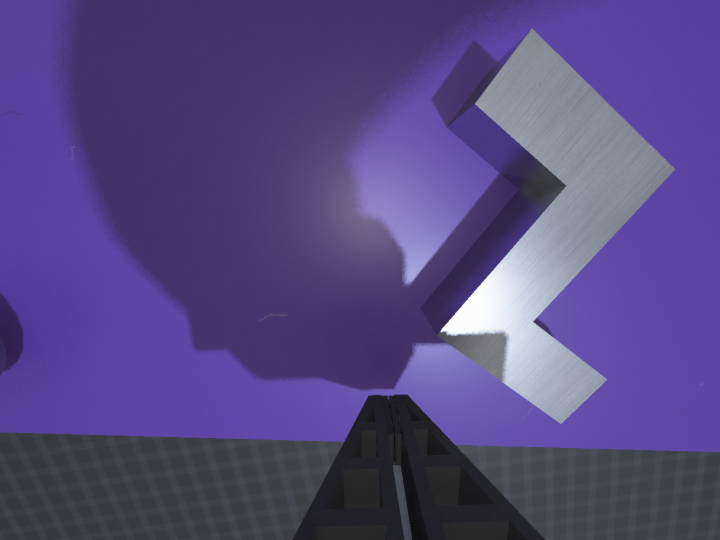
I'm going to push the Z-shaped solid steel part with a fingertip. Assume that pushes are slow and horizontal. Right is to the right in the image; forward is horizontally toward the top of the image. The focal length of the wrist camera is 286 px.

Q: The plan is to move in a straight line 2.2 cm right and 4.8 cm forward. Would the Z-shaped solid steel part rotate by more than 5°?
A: Yes.
